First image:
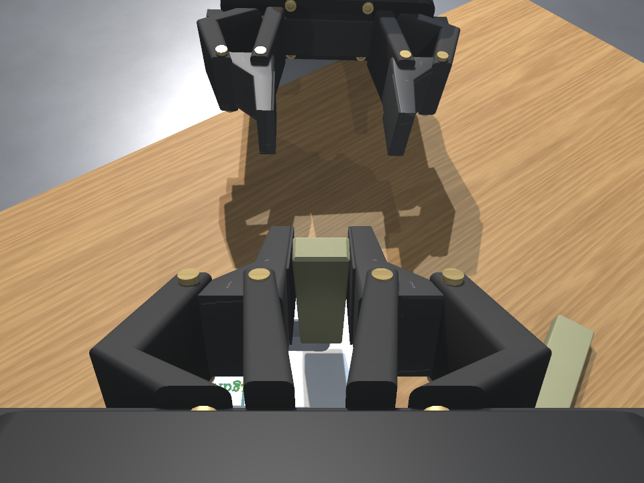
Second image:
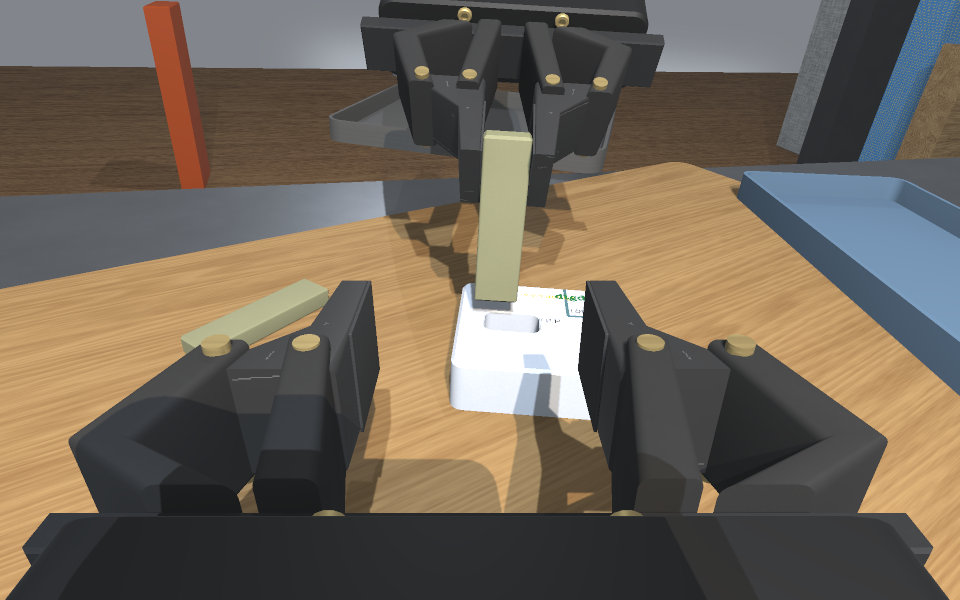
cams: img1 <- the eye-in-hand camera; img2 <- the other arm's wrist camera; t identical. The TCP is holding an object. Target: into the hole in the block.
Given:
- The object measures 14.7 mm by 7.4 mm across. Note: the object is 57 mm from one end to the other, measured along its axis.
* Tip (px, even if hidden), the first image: (321, 334)
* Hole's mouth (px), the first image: (304, 335)
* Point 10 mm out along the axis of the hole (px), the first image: (303, 324)
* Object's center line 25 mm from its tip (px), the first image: (321, 303)
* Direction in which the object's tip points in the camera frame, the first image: [0.00, 0.56, 0.83]
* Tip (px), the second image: (495, 297)
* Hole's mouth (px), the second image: (511, 321)
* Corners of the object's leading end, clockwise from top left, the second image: (477, 292), (514, 294), (514, 302), (476, 300)
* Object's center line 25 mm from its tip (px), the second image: (500, 231)
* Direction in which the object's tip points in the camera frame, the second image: [-0.05, 0.86, 0.51]
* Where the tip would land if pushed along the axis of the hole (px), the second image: (494, 316)
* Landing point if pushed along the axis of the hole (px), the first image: (321, 342)

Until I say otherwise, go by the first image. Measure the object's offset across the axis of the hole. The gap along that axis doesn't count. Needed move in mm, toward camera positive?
-3 mm

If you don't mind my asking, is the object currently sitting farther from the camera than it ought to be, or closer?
closer

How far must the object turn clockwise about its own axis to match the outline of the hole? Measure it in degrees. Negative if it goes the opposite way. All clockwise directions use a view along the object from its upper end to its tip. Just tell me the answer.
+1

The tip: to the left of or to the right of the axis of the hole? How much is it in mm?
6 mm right

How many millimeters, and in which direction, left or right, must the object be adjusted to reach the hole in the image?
6 mm, left
